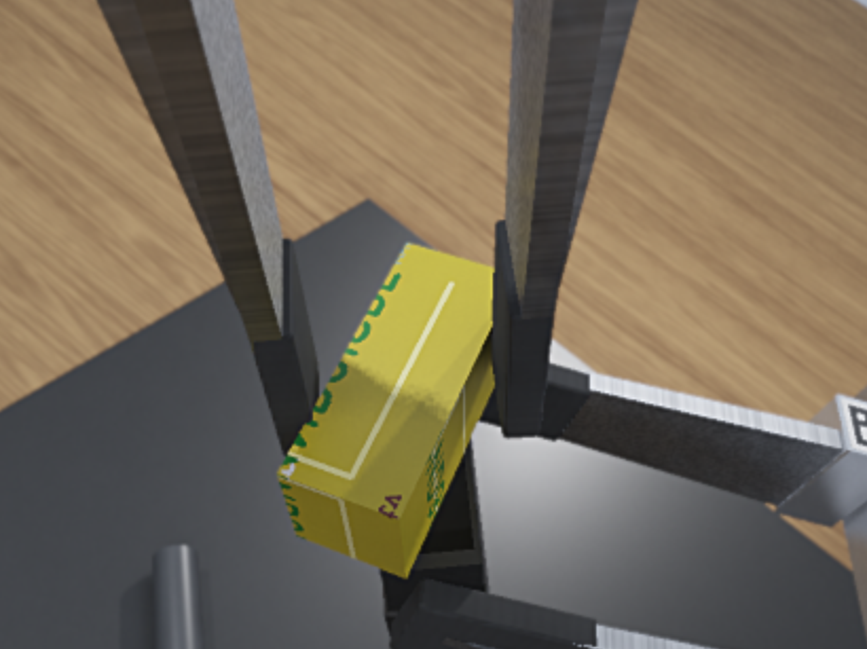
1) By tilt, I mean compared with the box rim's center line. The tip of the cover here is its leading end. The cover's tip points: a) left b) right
a
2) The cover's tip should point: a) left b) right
b
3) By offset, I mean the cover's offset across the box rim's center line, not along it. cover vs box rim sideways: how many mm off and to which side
1.9 mm, left
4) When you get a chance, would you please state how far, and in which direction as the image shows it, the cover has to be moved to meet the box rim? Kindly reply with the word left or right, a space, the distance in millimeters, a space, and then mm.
right 1.9 mm
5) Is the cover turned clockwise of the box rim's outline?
Yes.
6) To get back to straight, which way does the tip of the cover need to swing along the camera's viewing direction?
Toward the camera
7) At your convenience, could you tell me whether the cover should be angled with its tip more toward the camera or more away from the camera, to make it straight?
Toward
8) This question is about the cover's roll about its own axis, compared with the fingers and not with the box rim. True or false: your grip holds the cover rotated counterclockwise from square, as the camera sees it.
False
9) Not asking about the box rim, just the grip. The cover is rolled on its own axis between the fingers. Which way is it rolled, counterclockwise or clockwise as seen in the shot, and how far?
Clockwise, 27°
